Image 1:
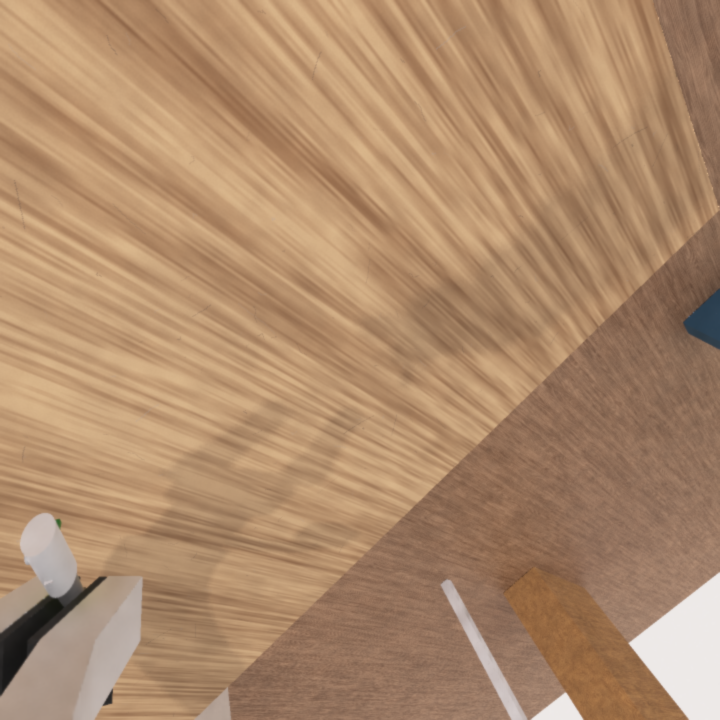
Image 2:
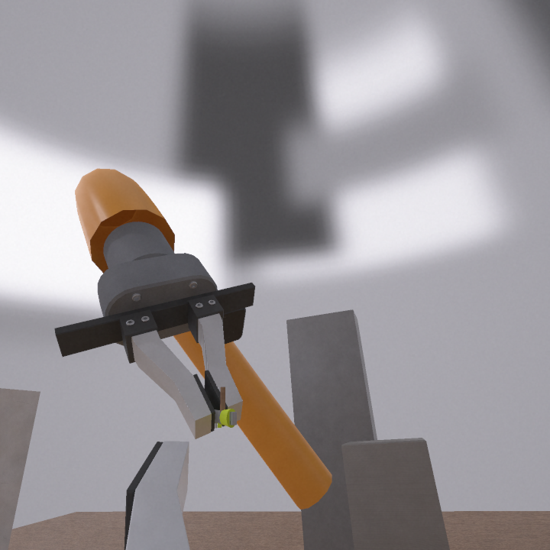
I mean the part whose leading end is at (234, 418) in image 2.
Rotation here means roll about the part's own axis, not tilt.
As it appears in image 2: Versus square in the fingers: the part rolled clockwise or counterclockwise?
clockwise
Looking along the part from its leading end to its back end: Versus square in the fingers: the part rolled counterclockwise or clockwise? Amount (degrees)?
clockwise, 19°
